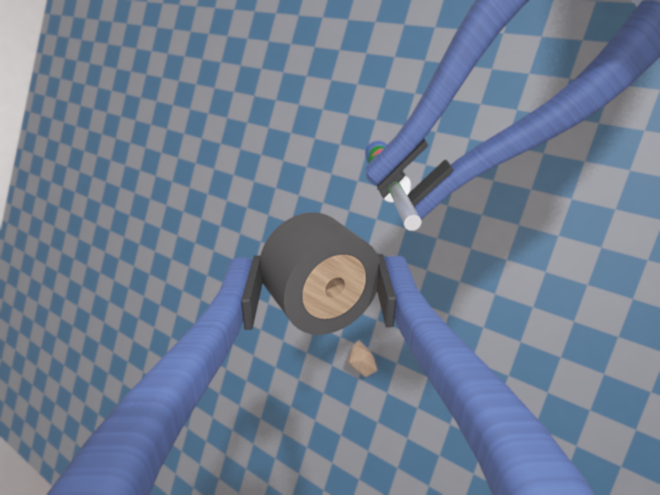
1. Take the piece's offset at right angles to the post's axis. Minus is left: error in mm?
-36.7 mm
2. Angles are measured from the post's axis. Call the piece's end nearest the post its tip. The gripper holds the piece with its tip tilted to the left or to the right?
The tip is tilted to the left.
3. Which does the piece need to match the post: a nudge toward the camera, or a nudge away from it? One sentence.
It needs a nudge toward the camera.
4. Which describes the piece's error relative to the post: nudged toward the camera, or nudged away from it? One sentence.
It's nudged away from the camera.
